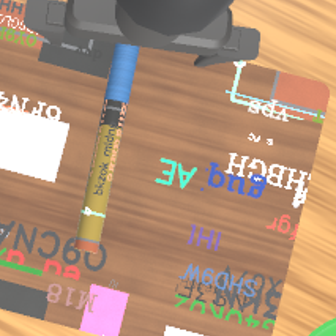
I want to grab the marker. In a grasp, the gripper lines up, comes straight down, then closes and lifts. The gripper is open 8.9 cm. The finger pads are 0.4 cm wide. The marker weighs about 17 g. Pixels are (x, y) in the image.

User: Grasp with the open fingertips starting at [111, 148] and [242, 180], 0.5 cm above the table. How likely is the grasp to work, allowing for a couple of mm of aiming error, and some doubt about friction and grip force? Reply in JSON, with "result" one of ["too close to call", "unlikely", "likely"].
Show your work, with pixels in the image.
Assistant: Way in: a finger hits the marker at [107, 147].
Answer: {"result": "unlikely"}
